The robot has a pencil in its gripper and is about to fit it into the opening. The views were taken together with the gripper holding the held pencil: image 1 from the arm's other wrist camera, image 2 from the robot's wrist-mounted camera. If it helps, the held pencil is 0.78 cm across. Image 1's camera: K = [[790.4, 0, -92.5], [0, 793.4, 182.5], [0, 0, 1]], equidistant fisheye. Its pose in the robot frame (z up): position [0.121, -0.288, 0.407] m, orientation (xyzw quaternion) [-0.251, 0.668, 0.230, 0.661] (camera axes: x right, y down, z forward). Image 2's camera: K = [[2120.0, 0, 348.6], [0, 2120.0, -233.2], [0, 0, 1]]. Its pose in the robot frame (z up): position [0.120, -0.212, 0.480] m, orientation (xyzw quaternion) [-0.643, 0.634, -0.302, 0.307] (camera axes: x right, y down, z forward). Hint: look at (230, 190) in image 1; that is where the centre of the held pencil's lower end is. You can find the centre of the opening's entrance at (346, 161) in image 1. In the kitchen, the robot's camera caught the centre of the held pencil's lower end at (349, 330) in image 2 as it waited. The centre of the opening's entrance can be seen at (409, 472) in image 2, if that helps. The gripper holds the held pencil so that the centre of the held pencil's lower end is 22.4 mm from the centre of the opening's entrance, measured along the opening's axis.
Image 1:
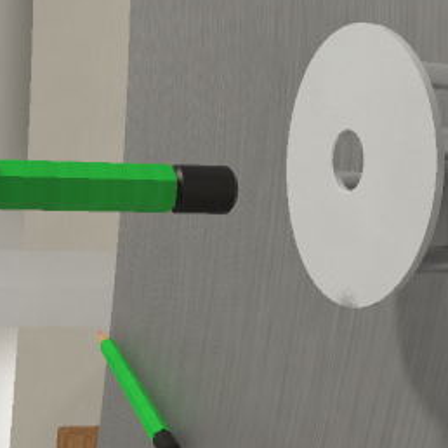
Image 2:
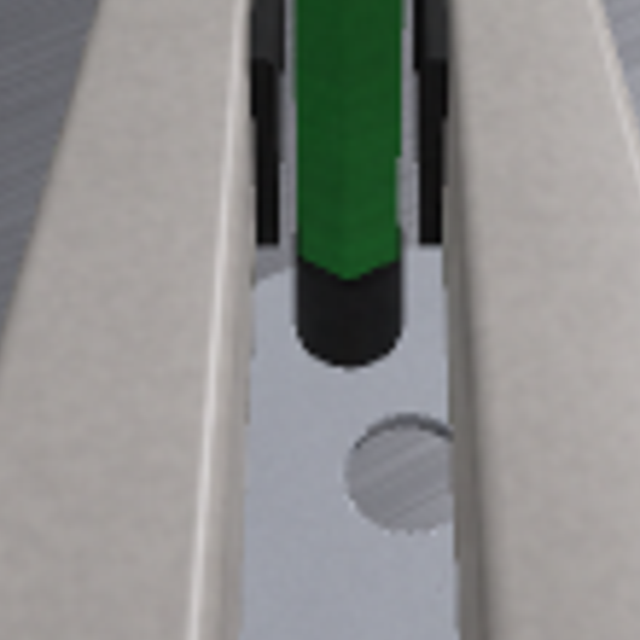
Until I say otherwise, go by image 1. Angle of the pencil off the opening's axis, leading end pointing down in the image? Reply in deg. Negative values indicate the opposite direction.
0.0
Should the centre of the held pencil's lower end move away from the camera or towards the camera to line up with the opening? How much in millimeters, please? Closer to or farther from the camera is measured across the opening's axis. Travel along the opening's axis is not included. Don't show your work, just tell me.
Towards, 0.8 mm
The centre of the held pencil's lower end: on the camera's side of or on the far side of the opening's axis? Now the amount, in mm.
Far side, 0.8 mm
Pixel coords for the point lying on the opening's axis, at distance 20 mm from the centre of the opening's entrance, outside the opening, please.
(246, 157)
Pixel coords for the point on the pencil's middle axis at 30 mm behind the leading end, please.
(54, 185)
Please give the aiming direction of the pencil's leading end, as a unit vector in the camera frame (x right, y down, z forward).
[1.00, 0.02, 0.02]
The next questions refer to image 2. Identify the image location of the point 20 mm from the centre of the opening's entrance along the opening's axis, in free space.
(414, 320)
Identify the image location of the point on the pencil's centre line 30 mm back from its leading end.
(349, 44)
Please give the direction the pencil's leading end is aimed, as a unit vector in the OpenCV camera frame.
[0.00, 0.78, 0.63]
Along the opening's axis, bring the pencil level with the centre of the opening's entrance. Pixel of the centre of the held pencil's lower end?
(349, 503)
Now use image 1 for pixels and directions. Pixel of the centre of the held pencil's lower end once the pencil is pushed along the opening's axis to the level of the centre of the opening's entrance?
(343, 193)
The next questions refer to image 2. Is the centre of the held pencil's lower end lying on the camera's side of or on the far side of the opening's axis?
Camera's side
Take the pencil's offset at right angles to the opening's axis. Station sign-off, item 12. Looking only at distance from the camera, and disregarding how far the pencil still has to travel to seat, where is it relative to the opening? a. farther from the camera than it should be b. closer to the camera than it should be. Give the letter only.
b
